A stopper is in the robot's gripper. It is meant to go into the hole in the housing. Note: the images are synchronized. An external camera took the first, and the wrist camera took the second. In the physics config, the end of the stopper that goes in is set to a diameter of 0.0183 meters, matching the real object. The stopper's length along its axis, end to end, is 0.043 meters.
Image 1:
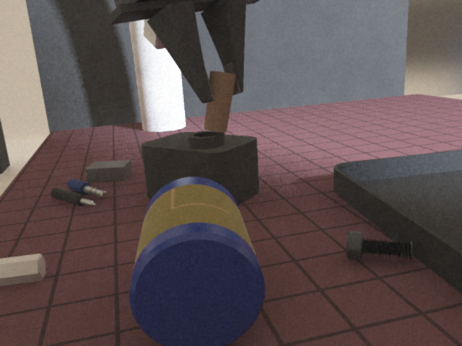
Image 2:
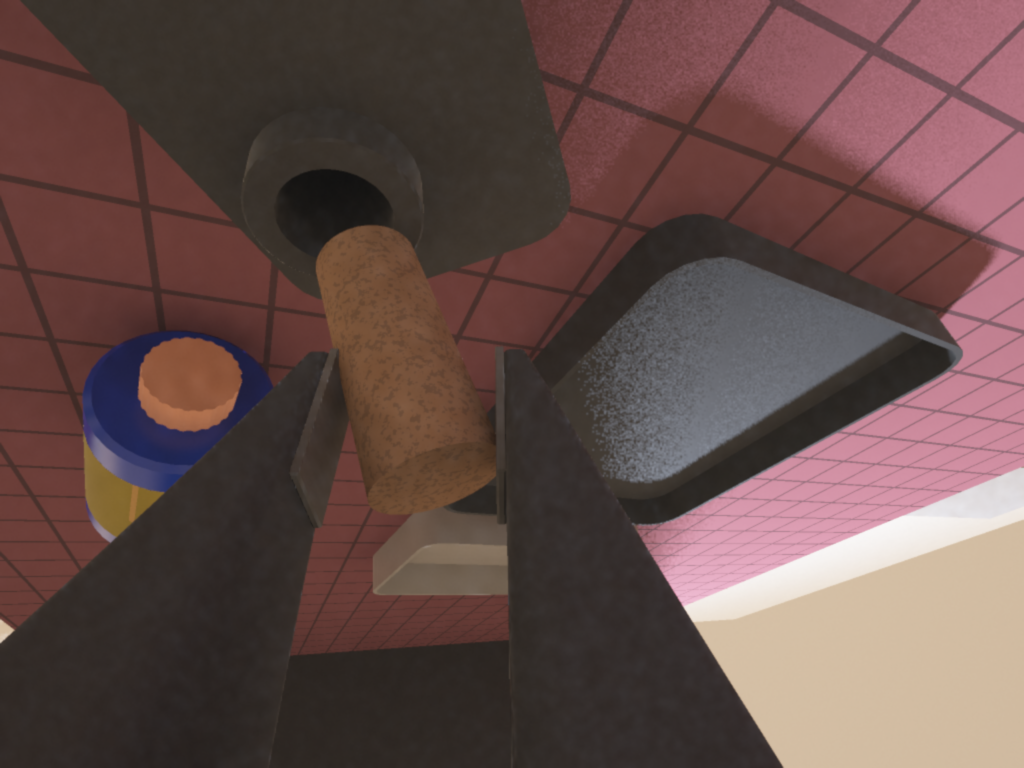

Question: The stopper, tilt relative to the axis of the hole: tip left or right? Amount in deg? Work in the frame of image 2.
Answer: left, 13°

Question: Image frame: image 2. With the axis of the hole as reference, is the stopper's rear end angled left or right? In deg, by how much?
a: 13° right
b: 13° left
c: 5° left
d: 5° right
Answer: a

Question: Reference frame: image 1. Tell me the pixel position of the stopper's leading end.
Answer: (215, 130)

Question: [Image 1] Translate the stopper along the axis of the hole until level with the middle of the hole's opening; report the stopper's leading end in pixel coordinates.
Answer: (215, 134)

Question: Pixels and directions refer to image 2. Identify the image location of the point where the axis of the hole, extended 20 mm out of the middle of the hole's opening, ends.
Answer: (330, 309)

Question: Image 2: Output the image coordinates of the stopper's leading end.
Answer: (366, 265)

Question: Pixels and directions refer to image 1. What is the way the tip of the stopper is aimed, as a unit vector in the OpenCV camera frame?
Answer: [-0.14, 0.98, 0.16]

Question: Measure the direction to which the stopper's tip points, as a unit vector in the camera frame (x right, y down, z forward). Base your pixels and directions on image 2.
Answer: [-0.36, -0.79, 0.50]

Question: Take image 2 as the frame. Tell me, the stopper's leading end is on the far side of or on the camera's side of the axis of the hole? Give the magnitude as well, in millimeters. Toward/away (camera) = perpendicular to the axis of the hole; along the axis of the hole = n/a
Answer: far side, 6.6 mm

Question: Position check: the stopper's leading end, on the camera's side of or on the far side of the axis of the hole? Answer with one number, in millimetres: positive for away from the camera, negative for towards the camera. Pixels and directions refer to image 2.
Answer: 6.6

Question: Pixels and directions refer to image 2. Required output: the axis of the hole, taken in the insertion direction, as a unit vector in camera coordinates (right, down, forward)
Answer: [-0.13, -0.83, 0.55]

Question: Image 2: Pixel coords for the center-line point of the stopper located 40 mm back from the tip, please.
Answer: (432, 460)

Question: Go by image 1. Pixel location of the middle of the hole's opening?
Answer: (206, 134)

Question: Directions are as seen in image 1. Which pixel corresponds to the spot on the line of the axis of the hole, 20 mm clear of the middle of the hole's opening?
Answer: (204, 108)

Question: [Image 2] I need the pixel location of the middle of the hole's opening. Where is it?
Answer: (336, 219)

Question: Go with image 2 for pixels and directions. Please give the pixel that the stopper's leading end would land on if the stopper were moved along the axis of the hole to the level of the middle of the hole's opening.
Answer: (367, 253)

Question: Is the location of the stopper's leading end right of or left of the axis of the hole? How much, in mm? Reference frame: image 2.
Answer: right, 5.3 mm

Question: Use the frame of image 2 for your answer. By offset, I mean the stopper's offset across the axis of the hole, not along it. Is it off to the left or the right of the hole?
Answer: right
